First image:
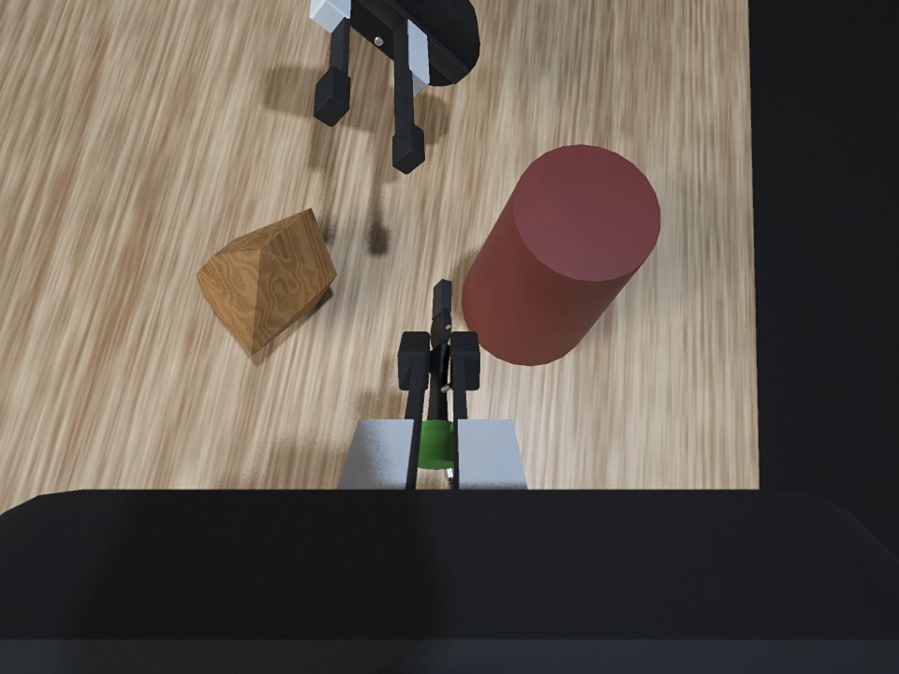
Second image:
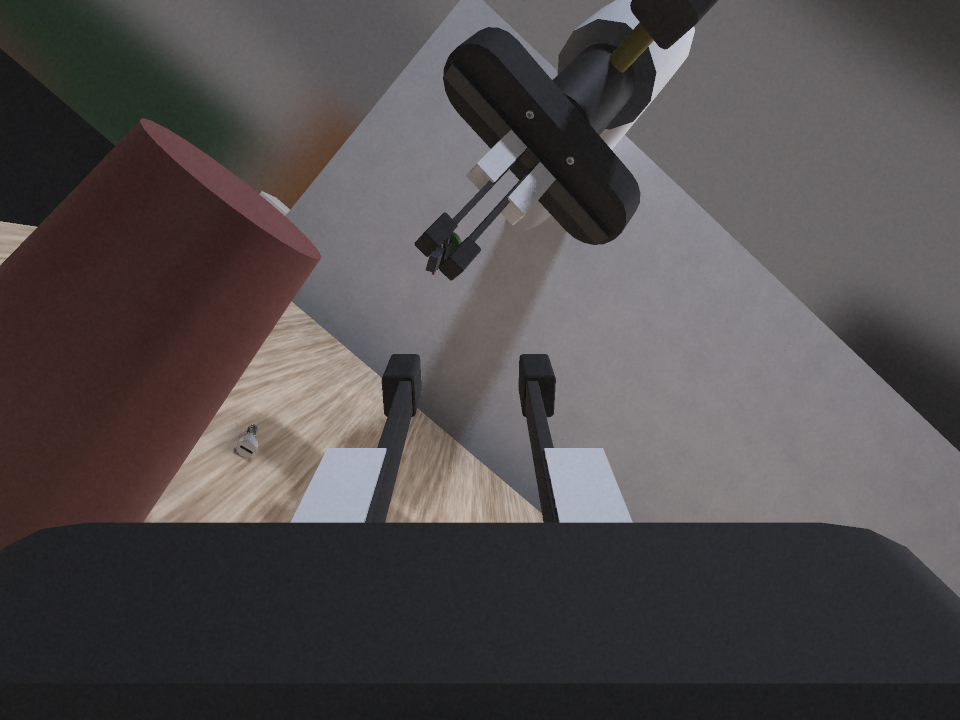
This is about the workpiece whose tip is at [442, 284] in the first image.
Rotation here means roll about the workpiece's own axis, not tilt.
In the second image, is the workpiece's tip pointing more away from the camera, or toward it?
toward
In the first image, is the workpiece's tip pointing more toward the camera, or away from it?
away
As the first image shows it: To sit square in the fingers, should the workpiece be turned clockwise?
no
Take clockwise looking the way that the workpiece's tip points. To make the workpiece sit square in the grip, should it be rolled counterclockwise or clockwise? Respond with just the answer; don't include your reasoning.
counterclockwise
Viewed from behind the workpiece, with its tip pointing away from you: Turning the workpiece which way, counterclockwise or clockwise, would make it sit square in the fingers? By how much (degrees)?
counterclockwise, 28°
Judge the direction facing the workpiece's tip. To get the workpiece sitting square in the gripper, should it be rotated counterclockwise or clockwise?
clockwise
